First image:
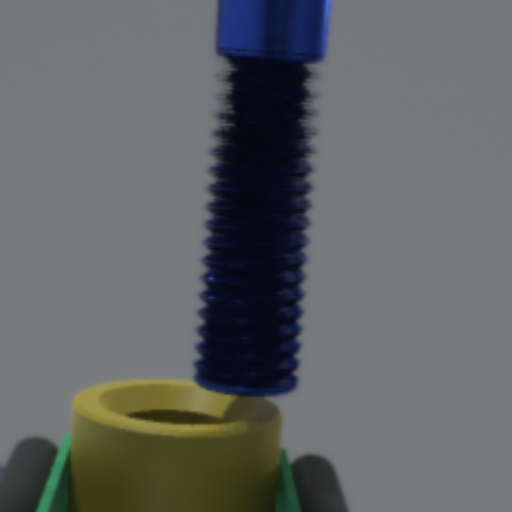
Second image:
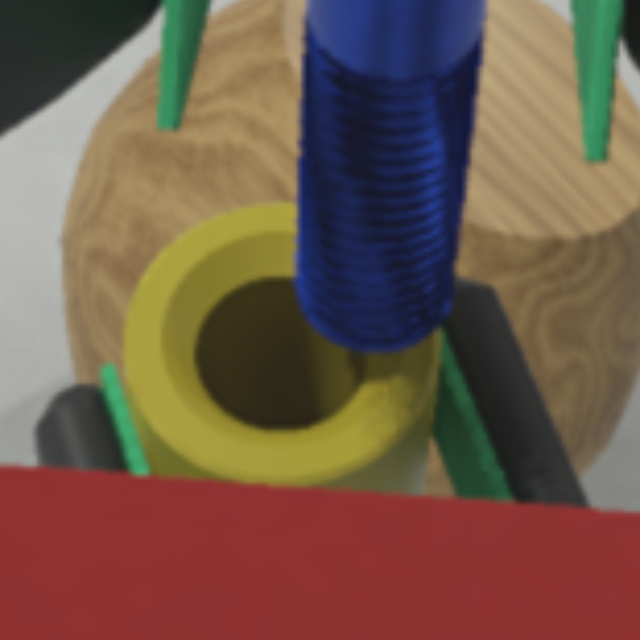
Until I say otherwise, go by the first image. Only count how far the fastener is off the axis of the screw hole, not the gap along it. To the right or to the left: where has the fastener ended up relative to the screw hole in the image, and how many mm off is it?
To the right, 6.0 mm

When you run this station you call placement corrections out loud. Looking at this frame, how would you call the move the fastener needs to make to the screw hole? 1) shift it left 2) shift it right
1
